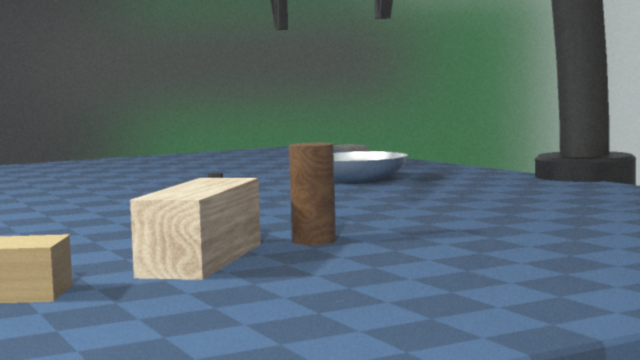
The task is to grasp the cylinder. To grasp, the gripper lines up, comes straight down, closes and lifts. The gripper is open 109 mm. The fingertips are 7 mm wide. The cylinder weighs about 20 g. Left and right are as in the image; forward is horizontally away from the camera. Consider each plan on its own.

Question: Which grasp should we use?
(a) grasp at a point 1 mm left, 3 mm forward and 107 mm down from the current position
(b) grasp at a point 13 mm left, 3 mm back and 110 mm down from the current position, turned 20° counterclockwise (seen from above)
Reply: (b)

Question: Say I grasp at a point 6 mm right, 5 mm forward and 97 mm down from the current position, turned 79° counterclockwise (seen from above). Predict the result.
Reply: A finger hits the block on the way in.

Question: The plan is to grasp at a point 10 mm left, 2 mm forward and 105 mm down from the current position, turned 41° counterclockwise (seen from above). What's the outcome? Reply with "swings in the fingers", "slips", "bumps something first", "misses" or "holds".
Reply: holds

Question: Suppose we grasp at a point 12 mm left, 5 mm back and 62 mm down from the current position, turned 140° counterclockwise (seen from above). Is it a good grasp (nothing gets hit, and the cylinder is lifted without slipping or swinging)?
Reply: No.

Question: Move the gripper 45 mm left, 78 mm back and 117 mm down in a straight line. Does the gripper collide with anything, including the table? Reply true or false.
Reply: true

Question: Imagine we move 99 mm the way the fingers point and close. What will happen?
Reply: It slips out as the fingers close.

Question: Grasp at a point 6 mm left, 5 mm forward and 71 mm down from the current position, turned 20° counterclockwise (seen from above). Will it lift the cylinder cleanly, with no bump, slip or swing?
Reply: No.

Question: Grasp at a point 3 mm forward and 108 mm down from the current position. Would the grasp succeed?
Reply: No

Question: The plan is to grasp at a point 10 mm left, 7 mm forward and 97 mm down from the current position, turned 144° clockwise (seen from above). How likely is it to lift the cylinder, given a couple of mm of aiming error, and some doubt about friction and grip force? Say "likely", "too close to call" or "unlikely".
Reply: too close to call

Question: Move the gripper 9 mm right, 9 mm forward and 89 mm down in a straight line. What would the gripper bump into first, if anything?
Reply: Nothing

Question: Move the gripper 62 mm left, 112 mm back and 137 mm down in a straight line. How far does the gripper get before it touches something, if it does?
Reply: About 123 mm
